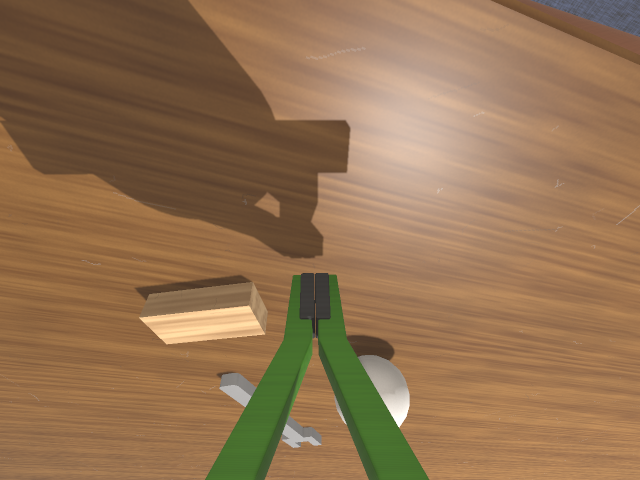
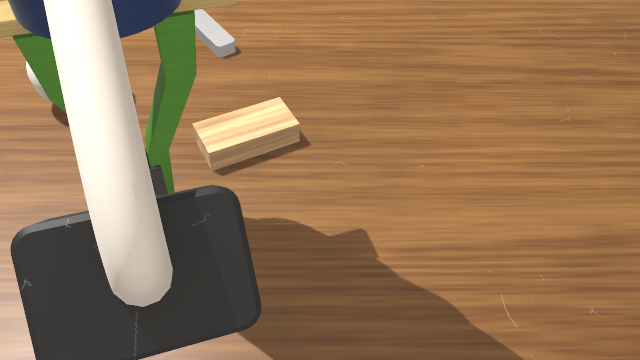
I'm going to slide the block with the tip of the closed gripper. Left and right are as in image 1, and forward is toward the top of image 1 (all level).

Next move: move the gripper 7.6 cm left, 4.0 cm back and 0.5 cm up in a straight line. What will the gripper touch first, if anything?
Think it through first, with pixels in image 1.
Path of the gripper's tip: (314, 284) to (160, 344)
Height above the table: 1.6 cm to 2.1 cm
Nothing is in the way.
Answer: Nothing
